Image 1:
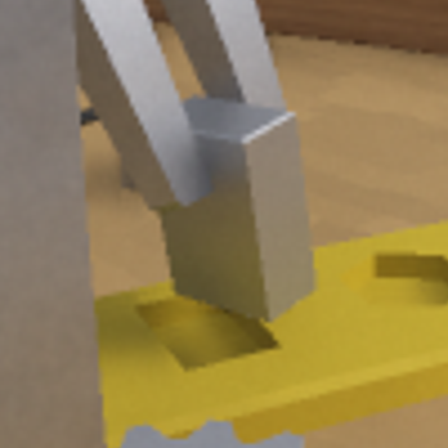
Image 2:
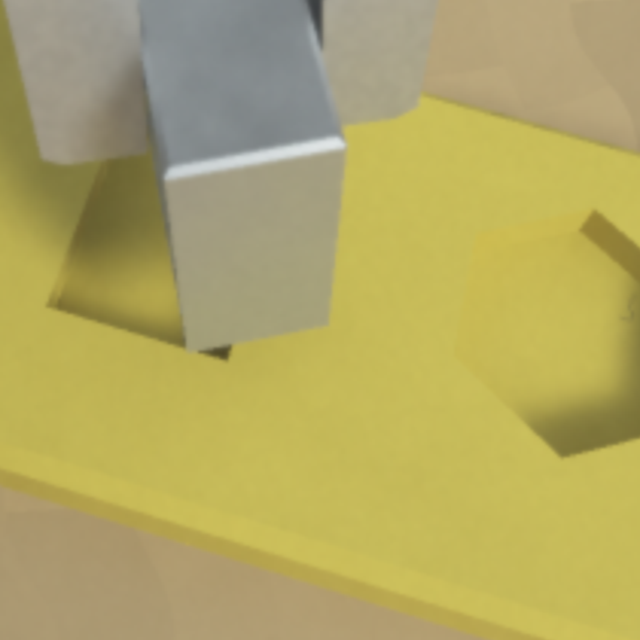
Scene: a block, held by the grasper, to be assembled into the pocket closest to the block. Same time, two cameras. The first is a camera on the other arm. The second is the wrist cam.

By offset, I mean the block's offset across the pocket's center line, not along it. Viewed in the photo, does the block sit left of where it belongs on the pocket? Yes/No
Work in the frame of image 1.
No

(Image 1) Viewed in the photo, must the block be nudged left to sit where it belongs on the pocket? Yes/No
Yes

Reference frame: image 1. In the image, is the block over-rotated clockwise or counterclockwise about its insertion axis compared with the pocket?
counterclockwise

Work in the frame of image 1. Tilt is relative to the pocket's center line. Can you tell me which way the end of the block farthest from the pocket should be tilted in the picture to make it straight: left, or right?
Right

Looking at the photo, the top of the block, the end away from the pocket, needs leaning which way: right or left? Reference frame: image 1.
right

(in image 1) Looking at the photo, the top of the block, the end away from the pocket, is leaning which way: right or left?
left

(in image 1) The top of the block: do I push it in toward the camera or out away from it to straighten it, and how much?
Out away from the camera, 3 degrees

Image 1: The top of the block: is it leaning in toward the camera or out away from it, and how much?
In toward the camera, 3 degrees

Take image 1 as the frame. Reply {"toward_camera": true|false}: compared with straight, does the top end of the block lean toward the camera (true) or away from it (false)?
{"toward_camera": true}

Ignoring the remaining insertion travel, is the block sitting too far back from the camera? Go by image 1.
No.
